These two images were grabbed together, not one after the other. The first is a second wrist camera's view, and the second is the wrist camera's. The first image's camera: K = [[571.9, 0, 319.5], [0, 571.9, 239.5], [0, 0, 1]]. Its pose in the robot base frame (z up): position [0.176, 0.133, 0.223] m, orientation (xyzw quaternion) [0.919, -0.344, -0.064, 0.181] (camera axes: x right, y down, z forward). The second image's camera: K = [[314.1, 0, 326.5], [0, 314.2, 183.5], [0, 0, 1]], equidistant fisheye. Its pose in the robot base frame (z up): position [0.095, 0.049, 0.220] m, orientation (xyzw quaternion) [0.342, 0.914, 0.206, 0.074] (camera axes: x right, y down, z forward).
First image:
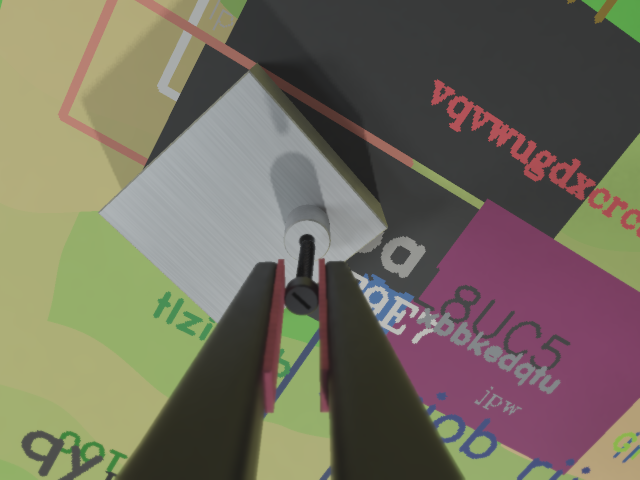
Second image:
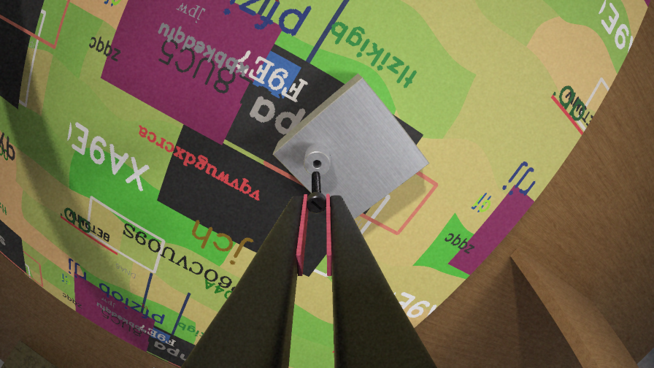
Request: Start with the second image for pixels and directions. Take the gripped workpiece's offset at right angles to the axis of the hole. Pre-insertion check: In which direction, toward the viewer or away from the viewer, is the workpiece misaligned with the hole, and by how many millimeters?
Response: Away from the viewer, 2.0 mm

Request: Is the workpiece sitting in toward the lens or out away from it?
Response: out

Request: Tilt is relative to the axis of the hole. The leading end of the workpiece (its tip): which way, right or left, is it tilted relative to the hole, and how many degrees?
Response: Left, 2°

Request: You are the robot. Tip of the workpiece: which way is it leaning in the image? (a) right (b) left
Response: b

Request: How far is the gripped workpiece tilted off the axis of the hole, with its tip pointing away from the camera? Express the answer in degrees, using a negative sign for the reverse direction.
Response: 1

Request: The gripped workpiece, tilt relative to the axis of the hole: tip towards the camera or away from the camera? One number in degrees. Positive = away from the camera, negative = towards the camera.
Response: 1

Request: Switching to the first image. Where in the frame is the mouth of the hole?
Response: (307, 241)

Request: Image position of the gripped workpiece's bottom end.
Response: (307, 246)

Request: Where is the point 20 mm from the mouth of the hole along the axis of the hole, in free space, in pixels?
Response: (306, 272)

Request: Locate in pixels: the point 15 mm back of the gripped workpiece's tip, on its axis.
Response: (304, 271)

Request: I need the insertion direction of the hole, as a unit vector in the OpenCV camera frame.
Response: [-0.01, -0.38, 0.93]

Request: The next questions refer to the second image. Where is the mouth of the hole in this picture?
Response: (317, 164)

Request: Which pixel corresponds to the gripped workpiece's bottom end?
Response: (315, 174)

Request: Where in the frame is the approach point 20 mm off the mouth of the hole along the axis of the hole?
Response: (315, 181)

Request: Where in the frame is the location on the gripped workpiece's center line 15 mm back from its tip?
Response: (316, 188)

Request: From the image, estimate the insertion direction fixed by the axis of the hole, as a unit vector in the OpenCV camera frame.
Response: [-0.01, -0.43, 0.90]

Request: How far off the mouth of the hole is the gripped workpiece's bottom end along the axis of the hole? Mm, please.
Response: 8.2 mm

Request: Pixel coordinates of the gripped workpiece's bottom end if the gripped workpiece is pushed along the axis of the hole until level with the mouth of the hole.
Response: (316, 168)

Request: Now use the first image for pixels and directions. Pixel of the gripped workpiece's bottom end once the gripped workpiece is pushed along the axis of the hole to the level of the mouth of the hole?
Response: (308, 234)
